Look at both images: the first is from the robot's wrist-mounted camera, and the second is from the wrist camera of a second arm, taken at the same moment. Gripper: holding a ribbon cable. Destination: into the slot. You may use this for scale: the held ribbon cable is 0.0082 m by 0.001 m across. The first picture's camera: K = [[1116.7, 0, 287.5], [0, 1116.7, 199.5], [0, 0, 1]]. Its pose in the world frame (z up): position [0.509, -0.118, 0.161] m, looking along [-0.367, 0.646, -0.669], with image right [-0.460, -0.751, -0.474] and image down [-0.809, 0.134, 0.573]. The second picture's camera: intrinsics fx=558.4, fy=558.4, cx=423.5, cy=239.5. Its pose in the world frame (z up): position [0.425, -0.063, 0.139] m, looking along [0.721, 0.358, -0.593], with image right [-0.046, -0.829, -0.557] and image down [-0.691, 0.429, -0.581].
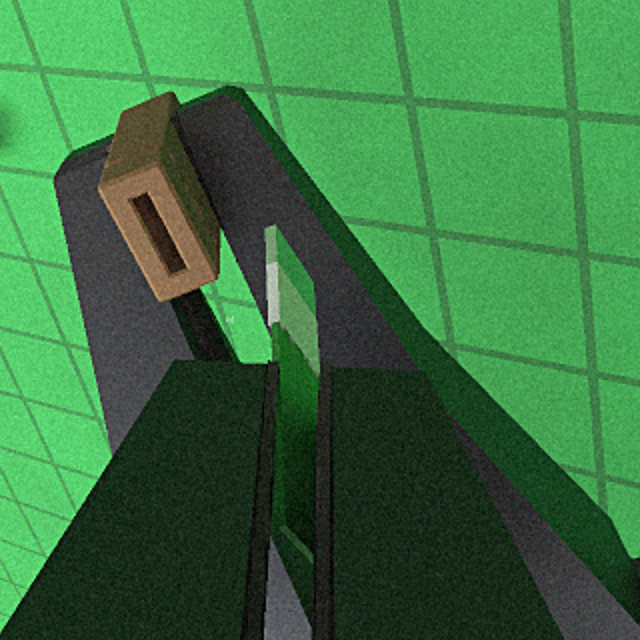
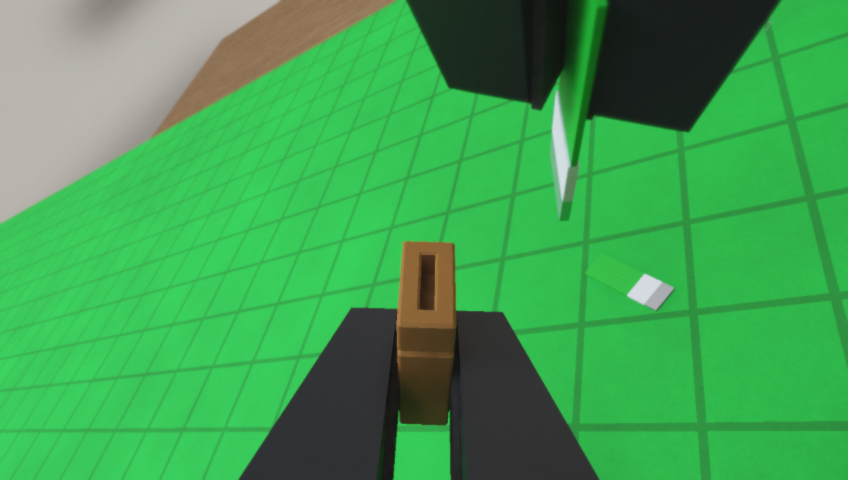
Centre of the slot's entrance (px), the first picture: (159, 235)
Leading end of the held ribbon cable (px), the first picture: (290, 256)
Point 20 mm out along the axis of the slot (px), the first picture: (143, 337)
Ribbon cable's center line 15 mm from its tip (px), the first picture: (298, 405)
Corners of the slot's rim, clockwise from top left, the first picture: (131, 200), (147, 193), (187, 269), (171, 275)
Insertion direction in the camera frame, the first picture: [-0.04, -0.39, 0.92]
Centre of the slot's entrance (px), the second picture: (427, 279)
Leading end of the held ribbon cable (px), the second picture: (559, 185)
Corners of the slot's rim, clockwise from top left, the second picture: (421, 253), (435, 253), (434, 308), (419, 308)
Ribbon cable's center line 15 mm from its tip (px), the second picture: (572, 88)
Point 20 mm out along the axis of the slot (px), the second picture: (431, 142)
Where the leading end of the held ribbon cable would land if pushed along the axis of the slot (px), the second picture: (536, 284)
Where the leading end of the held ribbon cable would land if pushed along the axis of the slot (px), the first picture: (283, 187)
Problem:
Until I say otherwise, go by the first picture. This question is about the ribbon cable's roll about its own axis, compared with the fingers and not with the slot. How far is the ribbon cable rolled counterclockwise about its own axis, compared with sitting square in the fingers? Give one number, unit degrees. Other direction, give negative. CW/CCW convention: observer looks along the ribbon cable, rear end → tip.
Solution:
24
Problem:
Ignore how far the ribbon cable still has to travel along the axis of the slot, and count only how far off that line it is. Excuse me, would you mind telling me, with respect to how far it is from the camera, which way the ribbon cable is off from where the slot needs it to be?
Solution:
Too near the camera
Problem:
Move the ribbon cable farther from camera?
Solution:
Yes
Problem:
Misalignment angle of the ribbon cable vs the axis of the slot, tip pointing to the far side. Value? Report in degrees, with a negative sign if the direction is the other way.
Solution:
-23
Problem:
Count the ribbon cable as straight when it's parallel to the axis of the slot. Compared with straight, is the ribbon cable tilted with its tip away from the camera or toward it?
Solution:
It's tilted with its tip toward the camera.
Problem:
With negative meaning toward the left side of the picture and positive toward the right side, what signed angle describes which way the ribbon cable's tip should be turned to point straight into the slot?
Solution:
+2°
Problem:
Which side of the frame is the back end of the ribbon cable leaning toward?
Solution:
Right
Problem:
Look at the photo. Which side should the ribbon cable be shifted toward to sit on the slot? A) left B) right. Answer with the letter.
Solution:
A
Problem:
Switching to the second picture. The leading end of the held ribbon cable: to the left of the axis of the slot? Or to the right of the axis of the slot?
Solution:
Right
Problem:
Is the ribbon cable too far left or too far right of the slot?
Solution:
right
